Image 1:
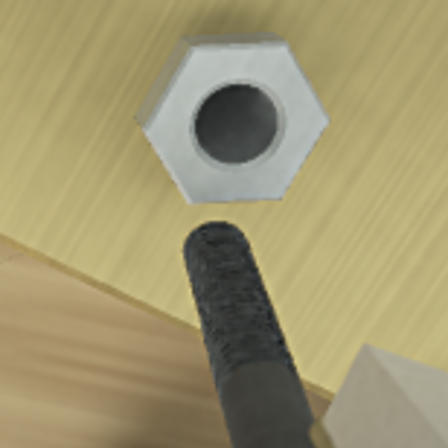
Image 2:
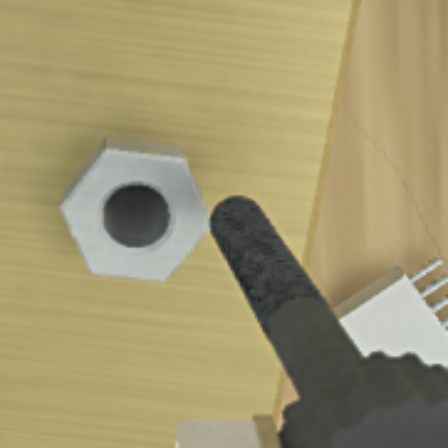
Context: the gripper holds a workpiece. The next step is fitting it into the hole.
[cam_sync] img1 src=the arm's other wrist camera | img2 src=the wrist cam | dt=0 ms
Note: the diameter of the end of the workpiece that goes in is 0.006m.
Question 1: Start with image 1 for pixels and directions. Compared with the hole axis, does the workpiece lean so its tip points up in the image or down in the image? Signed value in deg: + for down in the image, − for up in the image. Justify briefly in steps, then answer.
Tip at [215, 248]
20 mm back along its center line: [254, 374]
If it were straight, that would be at [276, 350]
The difference has a component of 24.3 px down in the image
At about 12.46 px/mm, that's 24.3 / 12.46 = 2.0 mm
Its rear end leans asin(2.0 / 20) = 6° that way, so its tip points up in the image
Answer: -6

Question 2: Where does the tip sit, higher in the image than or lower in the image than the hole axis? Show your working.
Tip at [215, 248], hole at [238, 126]
Gap along the axis ≈ 4.1 mm
Pushed straight in, it lands at [205, 232]
Its miss has a component of 106.5 px down in the image
Scale that way ≈ 10.43 px/mm
Offset = 106.5 / 10.43 = 10.2 mm
Answer: Lower

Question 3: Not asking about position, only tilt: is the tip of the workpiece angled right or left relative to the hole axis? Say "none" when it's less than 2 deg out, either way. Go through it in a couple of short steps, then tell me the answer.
Tip at [215, 248]
20 mm back along its center line: [254, 374]
If it were straight, that would be at [276, 350]
The difference has a component of 18.8 px left
At about 13.68 px/mm, that's 18.8 / 13.68 = 1.4 mm
Its rear end leans asin(1.4 / 20) = 4° that way, so its tip points right
Answer: Right

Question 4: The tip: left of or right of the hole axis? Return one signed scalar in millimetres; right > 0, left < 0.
-2.3
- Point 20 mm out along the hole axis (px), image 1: [303, 198]
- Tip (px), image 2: [235, 220]
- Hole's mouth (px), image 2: [136, 218]
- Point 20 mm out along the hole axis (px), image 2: [142, 299]
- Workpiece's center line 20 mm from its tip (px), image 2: [291, 311]
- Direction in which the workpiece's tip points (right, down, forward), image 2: [-0.11, -0.30, 0.95]
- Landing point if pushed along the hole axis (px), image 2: [230, 206]
